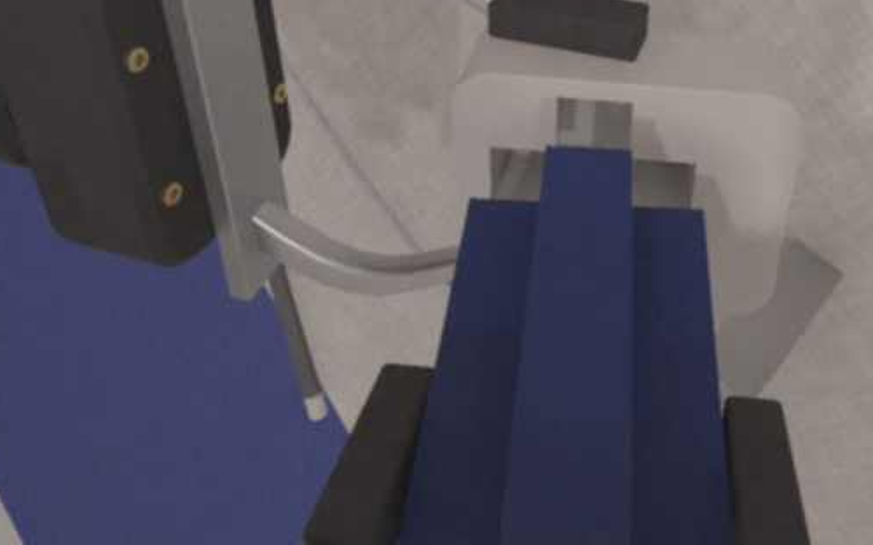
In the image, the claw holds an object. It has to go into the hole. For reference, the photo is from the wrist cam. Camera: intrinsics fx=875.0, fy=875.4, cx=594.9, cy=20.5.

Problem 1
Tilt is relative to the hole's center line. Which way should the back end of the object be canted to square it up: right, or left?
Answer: It should be canted left.
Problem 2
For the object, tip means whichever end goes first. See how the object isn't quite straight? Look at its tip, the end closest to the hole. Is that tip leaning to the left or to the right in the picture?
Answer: Left
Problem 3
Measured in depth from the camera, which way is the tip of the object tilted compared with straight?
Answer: Toward the camera
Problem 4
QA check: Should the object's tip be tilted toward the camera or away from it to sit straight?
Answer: The tip should be tilted 5° away from the camera.
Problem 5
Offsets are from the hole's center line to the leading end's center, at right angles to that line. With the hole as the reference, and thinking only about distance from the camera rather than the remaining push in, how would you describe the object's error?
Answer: Closer to the camera than the target
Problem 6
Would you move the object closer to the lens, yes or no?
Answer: No
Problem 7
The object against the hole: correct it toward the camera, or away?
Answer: away
